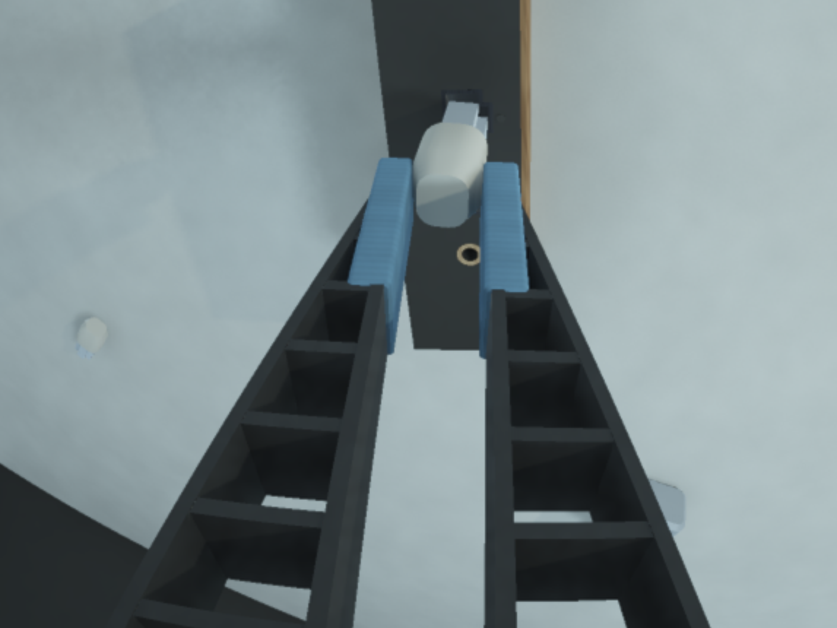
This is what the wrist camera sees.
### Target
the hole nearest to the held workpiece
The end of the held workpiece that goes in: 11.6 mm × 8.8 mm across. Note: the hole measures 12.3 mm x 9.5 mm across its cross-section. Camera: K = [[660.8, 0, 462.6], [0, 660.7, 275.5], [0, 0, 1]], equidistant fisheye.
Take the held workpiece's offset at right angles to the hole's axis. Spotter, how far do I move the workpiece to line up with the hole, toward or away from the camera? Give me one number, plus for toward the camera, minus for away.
+1 mm

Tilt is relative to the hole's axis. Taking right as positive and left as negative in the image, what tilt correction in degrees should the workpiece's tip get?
-4°

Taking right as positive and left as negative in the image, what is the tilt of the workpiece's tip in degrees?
4°

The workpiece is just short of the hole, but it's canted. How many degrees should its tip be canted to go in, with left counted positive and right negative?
+4°

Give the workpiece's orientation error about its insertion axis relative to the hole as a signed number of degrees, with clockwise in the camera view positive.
5°

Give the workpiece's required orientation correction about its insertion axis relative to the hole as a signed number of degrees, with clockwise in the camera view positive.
-5°

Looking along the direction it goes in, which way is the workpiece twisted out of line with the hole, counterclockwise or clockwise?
It's twisted 5° clockwise out of line.
